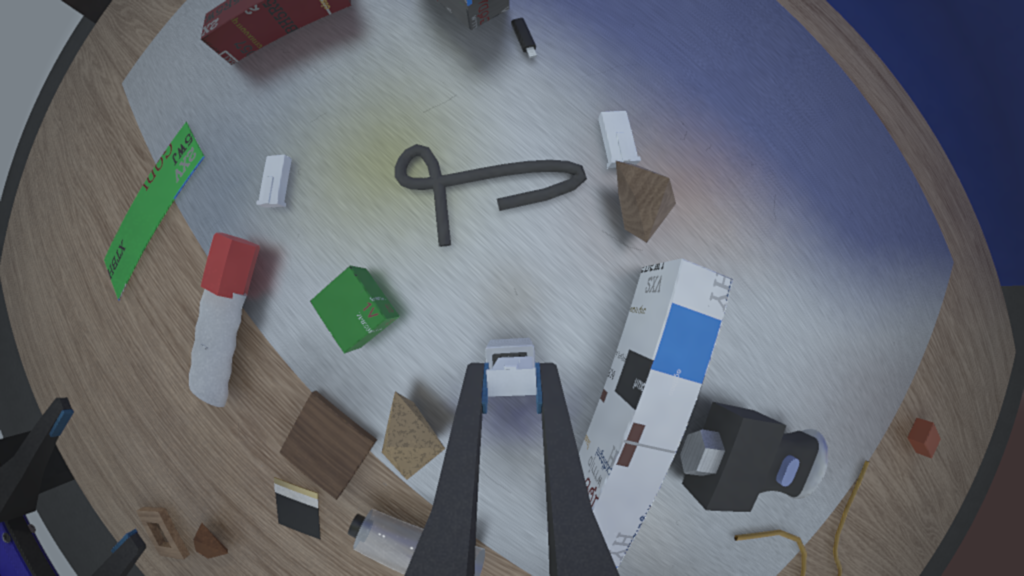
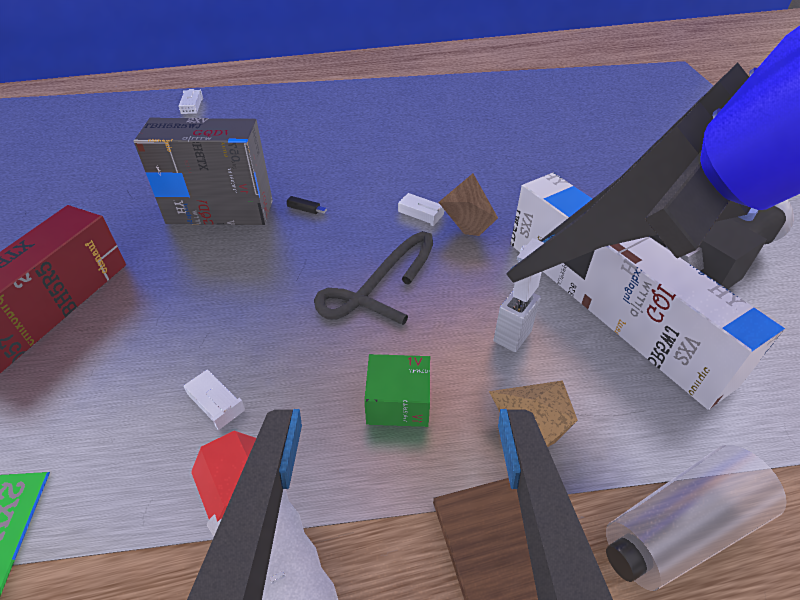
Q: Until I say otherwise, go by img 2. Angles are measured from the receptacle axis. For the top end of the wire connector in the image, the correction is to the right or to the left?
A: right
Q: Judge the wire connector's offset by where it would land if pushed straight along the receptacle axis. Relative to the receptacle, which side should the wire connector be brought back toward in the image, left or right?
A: Left
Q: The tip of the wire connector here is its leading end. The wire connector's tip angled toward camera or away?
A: away
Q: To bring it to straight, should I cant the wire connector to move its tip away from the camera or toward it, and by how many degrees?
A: Tip toward the camera, 3°
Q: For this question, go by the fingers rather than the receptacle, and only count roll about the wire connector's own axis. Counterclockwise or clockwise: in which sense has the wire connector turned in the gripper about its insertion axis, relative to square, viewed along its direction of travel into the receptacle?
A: Counterclockwise
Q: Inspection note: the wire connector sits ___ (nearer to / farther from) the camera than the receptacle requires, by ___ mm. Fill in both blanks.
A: Farther from, 1.8 mm
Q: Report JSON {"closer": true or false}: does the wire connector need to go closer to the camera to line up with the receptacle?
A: {"closer": true}
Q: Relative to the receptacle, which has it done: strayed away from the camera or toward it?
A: away
